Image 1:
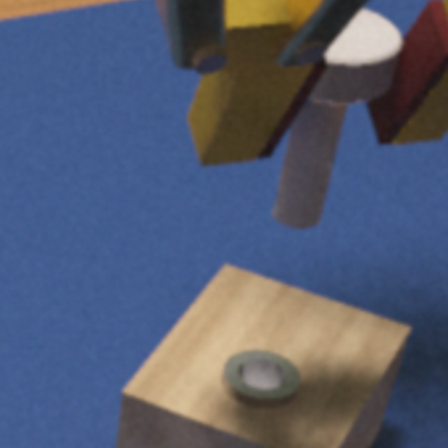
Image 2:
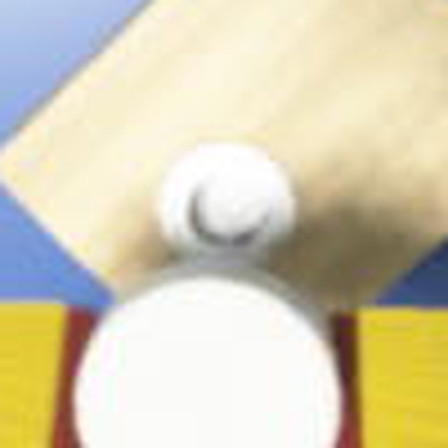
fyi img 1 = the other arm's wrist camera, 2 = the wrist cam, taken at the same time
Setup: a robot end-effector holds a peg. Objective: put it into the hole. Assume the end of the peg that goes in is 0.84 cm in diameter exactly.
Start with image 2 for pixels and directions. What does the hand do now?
It's lined up and straight, so guide it straight in.
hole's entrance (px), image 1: (262, 373)
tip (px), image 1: (296, 215)
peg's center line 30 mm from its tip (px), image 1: (332, 52)
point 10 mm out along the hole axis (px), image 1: (271, 332)
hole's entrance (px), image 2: (226, 210)
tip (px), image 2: (218, 294)
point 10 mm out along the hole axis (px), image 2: (224, 231)
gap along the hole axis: 35.3 mm
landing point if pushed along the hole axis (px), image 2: (226, 210)
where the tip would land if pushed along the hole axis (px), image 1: (262, 373)
